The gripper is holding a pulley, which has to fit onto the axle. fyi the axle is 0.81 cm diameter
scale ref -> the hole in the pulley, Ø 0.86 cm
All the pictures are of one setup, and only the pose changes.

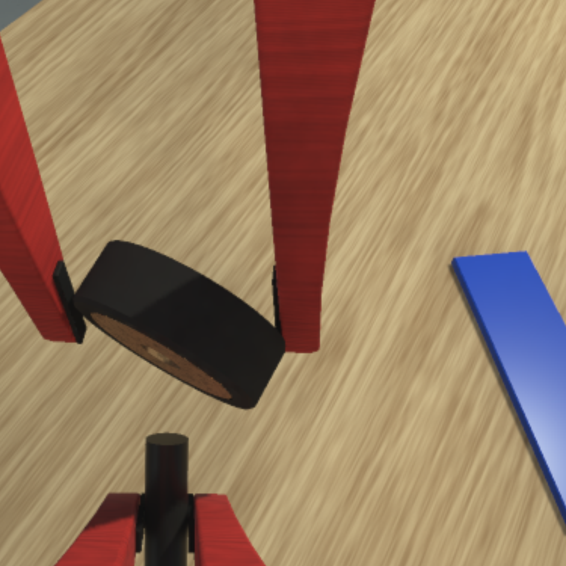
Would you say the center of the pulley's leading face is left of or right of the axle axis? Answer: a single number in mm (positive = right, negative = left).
-1.4

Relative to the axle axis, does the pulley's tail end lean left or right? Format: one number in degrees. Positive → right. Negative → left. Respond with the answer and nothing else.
30

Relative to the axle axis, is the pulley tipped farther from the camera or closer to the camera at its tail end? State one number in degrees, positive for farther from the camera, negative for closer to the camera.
18

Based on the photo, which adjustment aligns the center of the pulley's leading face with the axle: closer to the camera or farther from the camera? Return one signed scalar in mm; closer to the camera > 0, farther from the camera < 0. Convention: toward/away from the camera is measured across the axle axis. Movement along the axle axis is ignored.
0.3
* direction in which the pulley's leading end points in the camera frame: [-0.50, 0.83, -0.25]

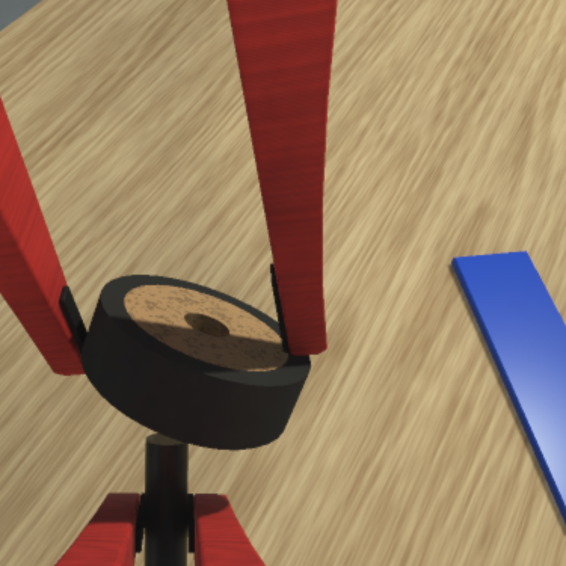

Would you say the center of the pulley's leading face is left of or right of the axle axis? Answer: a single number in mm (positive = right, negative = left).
3.0

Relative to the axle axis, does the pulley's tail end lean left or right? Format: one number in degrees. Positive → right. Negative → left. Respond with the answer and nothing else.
18

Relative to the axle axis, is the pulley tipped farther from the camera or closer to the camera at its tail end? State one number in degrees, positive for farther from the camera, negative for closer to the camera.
-16

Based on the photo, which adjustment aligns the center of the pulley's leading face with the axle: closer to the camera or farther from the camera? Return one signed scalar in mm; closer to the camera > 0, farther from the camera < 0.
-2.4
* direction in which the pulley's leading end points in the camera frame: [-0.32, 0.90, 0.29]

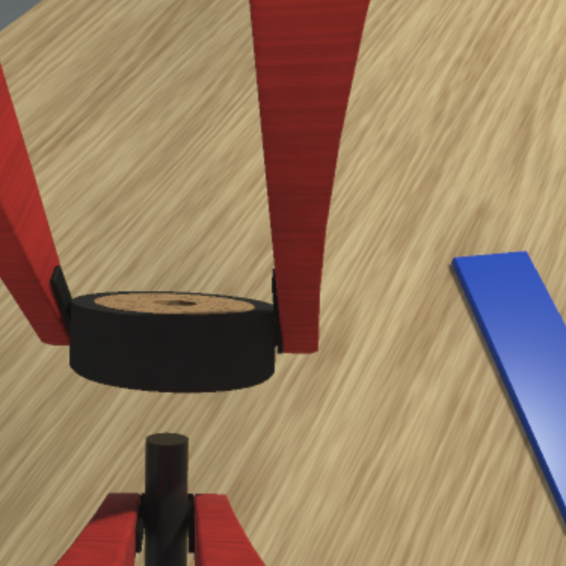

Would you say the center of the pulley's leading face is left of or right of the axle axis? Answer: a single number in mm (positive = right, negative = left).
0.8

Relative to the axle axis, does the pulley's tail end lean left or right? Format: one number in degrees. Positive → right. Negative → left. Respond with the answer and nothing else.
2

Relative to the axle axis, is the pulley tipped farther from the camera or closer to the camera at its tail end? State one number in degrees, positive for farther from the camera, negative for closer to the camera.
-1

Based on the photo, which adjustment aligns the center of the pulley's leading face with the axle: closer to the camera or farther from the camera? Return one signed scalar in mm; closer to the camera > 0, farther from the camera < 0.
5.4
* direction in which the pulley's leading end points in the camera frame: [-0.04, 1.00, 0.06]

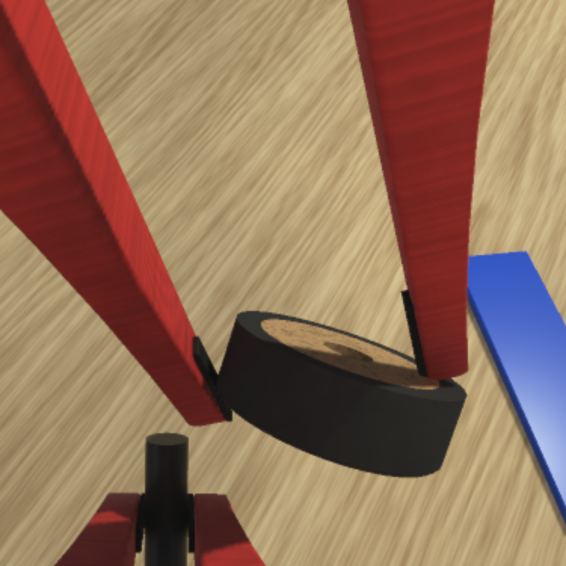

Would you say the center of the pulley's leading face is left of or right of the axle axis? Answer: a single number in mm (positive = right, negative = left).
27.9

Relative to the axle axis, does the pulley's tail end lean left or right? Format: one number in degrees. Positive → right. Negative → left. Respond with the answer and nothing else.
16

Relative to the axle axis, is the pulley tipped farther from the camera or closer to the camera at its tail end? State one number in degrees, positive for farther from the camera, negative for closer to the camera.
-4

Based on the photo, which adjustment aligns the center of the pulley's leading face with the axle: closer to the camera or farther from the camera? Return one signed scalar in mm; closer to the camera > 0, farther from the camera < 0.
-9.6
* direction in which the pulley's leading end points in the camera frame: [-0.29, 0.95, 0.12]

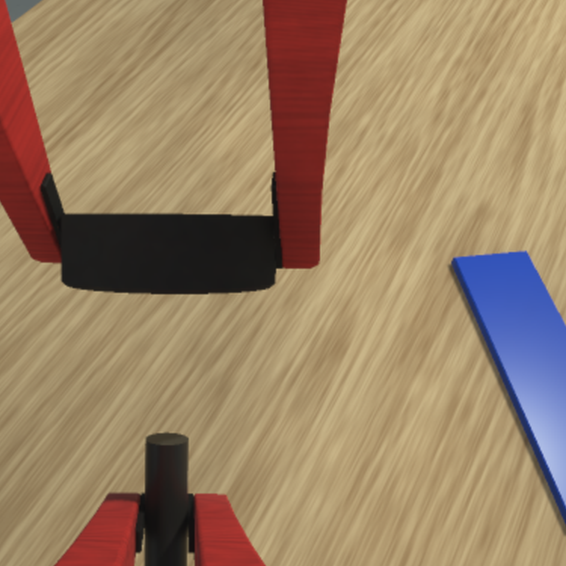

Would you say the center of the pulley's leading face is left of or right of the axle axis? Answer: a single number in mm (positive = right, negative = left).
0.0

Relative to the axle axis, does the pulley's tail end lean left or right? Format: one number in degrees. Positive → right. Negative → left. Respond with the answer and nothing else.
0

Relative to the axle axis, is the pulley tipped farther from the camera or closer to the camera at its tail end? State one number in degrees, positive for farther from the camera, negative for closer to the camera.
0

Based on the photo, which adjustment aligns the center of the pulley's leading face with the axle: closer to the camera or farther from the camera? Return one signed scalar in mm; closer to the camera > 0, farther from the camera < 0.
0.0
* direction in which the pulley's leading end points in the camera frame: [-0.01, 1.00, 0.04]

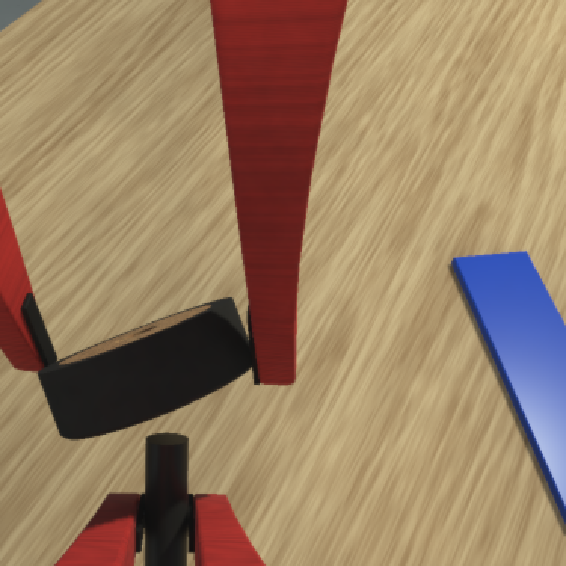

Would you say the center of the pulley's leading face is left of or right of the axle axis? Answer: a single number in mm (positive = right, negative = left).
-1.4

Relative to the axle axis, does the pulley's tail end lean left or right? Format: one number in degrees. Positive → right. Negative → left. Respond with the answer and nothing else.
-21

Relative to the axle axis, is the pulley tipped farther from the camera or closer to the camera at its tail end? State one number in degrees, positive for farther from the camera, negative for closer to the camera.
4

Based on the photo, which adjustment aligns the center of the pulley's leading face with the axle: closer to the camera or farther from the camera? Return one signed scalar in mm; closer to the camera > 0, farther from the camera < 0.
2.7
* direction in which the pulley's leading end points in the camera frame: [0.35, 0.93, -0.02]
